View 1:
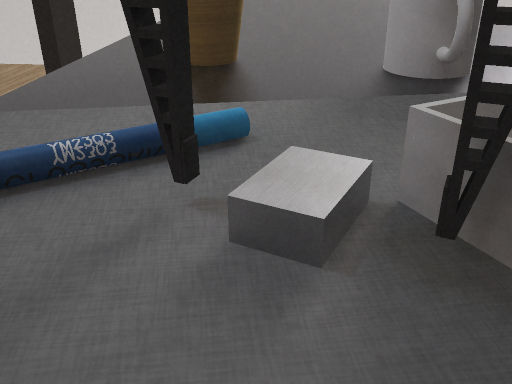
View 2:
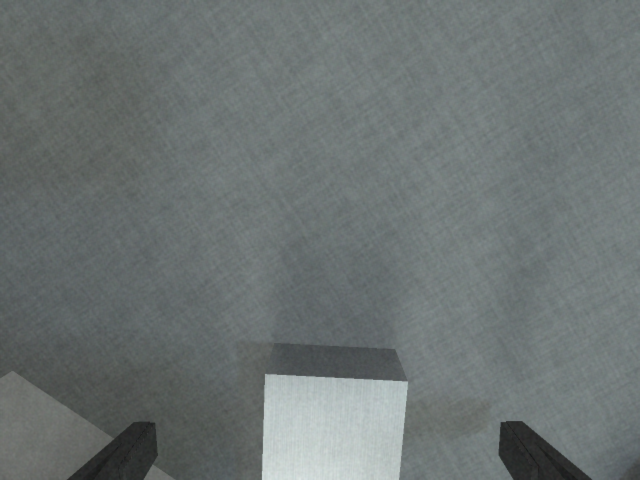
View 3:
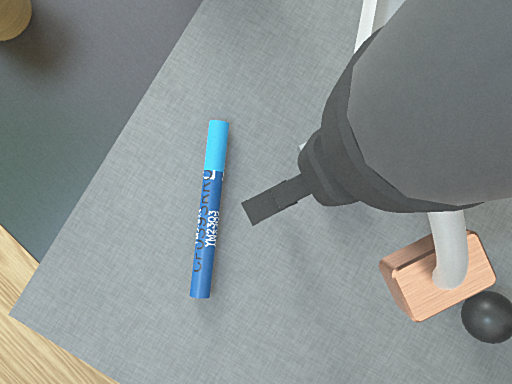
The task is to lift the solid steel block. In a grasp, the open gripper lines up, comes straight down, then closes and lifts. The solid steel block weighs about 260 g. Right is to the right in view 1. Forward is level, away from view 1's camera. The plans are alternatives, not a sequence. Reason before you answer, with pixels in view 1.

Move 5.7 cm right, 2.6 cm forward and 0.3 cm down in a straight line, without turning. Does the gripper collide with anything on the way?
Path of the gripper's tip: [303, 201] to [435, 179]
Height above the table: 1.0 cm to 0.7 cm
After 0.4 cm, a finger hits the tray at [508, 142].
Answer: Yes

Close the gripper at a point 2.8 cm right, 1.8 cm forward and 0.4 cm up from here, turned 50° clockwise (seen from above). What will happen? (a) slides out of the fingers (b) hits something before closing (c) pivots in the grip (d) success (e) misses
Open fingertips: [325, 133] and [440, 231]
Their height above the table: 1.4 cm
Way in: clear.
The fingers overlap it by 0.5 cm from their tips.
They meet a corner or a slope.
That's too steep for friction to hold.
Answer: a

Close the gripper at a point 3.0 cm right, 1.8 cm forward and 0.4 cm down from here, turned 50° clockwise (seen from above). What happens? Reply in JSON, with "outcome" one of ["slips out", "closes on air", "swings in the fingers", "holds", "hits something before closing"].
Open fingertips: [327, 149] and [441, 252]
Their height above the table: 0.6 cm
Way in: clear.
The fingers overlap it by 1.3 cm from their tips.
They meet a corner or a slope.
That's too steep for friction to hold.
Answer: {"outcome": "slips out"}

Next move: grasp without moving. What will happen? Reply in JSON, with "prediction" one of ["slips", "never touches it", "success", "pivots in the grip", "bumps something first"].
Open fingertips: [193, 179] and [436, 228]
Their height above the table: 1.0 cm
Way in: clear.
The fingers overlap it by 0.8 cm from their tips.
Width at the pads: 3.4 cm
Once gripped, the pads press on it head-on.
Weight: about 260 g
Center of mass: [304, 199], 0.4 cm horizontally from the middle of where it's gripped
The pads can hold that.
Answer: {"prediction": "success"}
